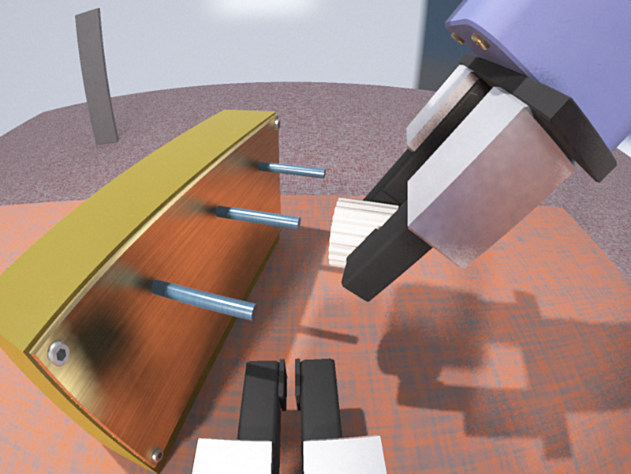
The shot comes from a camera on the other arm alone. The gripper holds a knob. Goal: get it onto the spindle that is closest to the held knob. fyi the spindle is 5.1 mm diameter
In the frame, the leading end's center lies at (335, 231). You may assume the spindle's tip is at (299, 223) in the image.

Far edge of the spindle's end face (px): (300, 223)
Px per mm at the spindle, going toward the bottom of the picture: 2.5
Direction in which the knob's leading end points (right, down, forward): [-0.97, -0.14, 0.17]
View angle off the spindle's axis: 77 degrees
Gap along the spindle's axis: 1.52 cm
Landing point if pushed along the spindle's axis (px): (296, 225)
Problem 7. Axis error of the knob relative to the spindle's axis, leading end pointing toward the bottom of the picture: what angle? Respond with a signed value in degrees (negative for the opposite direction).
+1
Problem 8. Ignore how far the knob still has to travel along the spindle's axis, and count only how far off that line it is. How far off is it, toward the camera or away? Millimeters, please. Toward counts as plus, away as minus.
+3.8 mm
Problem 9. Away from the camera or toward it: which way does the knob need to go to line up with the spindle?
away
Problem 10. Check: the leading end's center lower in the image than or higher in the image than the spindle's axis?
Lower
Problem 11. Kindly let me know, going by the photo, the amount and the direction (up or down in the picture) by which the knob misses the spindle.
Down, 0.8 mm
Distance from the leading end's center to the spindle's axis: 0.39 cm
